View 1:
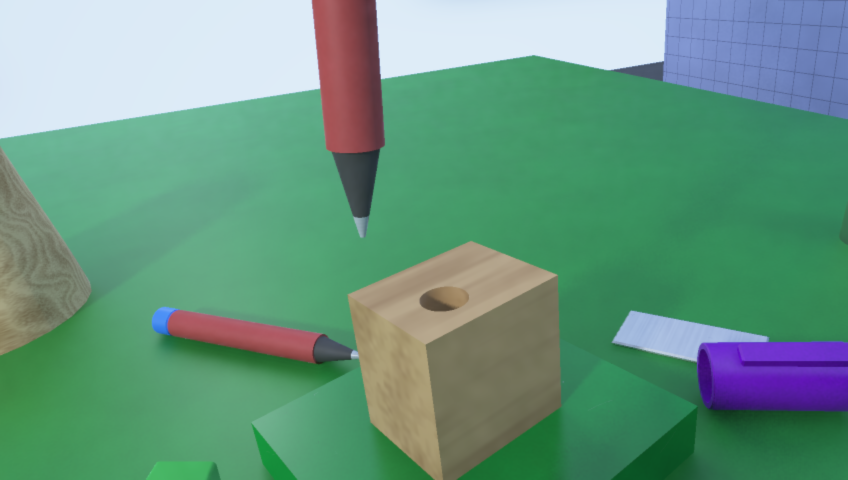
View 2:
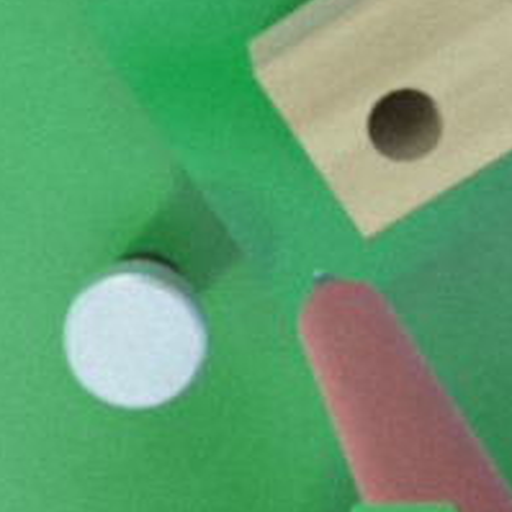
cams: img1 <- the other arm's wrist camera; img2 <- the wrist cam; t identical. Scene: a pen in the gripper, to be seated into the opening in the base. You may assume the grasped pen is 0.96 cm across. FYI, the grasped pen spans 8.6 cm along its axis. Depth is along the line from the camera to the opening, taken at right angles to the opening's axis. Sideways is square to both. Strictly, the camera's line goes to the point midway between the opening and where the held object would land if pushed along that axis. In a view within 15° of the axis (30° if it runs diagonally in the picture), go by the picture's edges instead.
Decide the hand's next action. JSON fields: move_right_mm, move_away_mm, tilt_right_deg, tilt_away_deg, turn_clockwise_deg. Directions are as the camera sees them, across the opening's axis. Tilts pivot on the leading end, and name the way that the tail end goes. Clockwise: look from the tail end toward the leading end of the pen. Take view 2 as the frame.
{"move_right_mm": 17.9, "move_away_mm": -6.3, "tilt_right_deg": -4, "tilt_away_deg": -1, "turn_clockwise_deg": 0}
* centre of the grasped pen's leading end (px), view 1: (363, 236)
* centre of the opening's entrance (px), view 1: (444, 298)
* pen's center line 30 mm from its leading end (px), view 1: (348, 55)
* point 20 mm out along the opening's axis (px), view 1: (434, 208)
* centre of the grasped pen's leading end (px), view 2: (319, 273)
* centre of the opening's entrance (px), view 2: (405, 125)
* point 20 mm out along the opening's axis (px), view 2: (434, 160)
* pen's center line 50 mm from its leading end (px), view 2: (435, 499)
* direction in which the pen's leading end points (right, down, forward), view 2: [0.02, -0.18, 0.98]
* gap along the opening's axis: 21.6 mm
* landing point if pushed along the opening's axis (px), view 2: (305, 220)
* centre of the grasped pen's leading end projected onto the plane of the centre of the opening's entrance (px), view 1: (380, 343)
